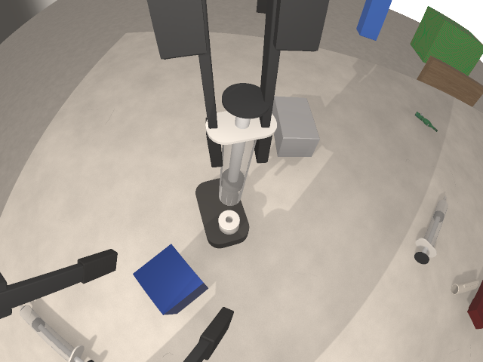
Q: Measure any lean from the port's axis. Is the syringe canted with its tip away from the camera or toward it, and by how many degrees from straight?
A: Tip away from the camera, 2°

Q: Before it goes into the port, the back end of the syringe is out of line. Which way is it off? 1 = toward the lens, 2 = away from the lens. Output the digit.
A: 1

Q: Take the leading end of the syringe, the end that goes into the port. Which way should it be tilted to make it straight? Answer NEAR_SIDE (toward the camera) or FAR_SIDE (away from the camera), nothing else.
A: NEAR_SIDE

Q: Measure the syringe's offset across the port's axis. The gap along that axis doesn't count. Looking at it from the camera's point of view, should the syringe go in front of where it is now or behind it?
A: front

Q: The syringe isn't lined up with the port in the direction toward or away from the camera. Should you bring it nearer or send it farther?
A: Nearer

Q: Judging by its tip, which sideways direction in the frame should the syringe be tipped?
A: Right
